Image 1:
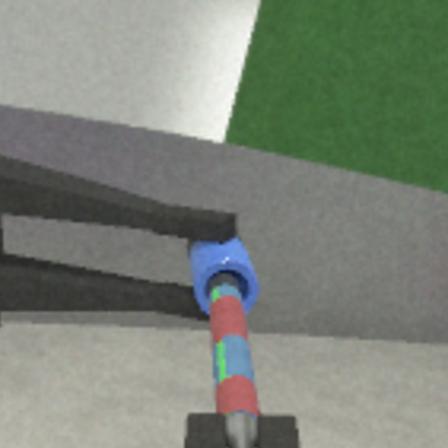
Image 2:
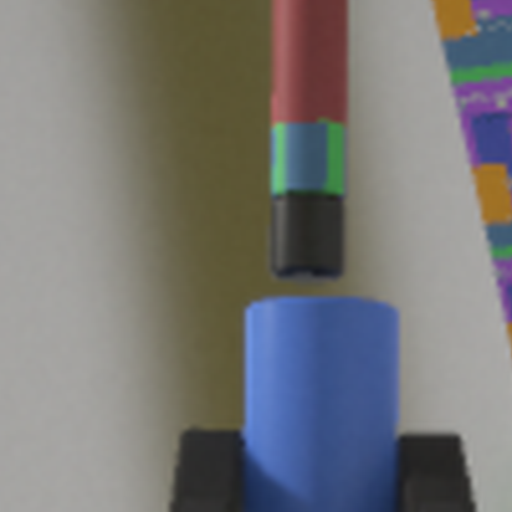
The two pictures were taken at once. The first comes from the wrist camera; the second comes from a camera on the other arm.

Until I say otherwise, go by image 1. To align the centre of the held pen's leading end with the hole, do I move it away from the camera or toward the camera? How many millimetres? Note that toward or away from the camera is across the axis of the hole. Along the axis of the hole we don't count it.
away, 2.6 mm
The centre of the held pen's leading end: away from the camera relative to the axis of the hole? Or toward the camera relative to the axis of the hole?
toward
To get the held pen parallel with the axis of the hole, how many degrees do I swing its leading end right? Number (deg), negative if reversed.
-3
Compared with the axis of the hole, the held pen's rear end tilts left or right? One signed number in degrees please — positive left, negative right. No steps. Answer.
3
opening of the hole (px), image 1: (227, 290)
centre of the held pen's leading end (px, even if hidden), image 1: (223, 288)
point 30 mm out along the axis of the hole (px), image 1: (236, 323)
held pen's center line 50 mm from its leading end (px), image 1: (230, 349)
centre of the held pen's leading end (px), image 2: (307, 279)
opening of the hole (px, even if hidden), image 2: (322, 309)
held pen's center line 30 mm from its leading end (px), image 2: (310, 70)
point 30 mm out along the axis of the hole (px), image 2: (324, 103)
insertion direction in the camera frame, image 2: [-0.01, 1.00, -0.04]
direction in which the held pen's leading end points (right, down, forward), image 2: [-0.02, 1.00, 0.02]
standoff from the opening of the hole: 3.9 mm
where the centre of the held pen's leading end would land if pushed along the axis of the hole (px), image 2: (306, 307)
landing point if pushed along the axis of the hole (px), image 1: (222, 284)
